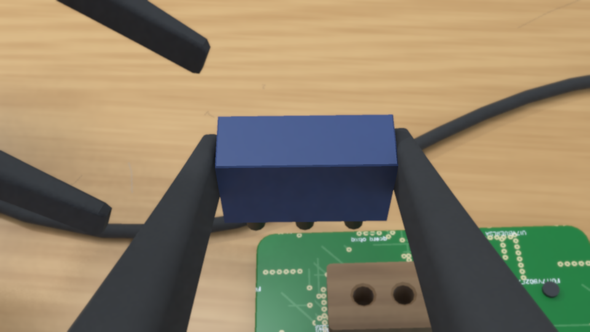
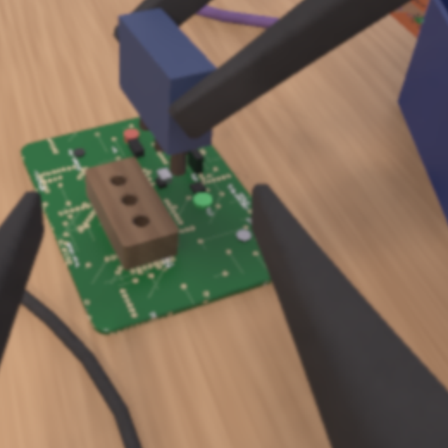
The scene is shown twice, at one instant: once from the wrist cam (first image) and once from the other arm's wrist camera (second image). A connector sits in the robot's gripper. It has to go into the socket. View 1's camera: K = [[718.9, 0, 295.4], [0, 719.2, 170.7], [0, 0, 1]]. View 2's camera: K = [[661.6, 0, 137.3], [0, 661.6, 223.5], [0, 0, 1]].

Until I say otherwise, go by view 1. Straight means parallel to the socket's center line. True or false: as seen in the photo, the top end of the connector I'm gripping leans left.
False

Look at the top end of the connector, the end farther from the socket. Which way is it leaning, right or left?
Right

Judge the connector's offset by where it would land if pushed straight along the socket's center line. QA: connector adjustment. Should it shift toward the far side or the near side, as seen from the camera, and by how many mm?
Far side, 4.1 mm

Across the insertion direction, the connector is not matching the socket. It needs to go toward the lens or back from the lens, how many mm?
Back from the lens, 4.1 mm.

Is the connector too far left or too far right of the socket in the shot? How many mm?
Left, 28.0 mm

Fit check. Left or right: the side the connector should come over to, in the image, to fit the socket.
Right
